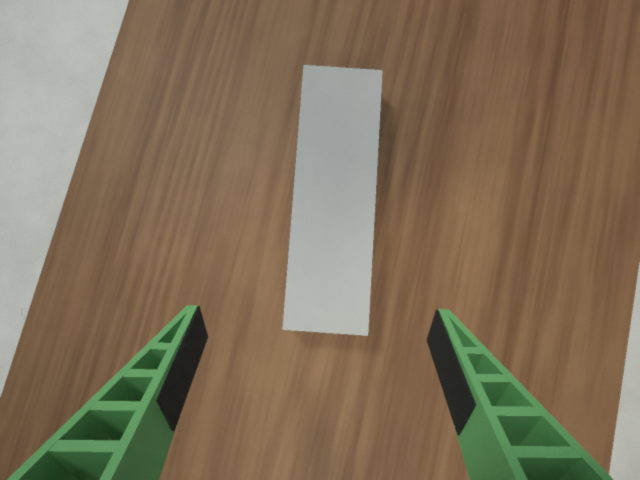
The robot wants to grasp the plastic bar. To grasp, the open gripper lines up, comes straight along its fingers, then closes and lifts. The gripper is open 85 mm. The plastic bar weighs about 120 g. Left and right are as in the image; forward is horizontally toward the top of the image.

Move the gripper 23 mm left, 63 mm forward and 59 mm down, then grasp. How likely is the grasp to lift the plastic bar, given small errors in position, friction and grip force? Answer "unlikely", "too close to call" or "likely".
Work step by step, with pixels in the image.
Open fingertips: (204, 194) and (351, 196)
Their height above the table: 9 mm
Way in: a finger hits the plastic bar at (355, 230).
Answer: unlikely

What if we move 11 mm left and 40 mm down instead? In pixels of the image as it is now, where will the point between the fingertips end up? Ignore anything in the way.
(296, 310)

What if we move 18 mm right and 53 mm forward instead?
(364, 185)

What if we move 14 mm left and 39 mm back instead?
(279, 432)

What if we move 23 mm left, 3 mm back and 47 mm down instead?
(274, 314)
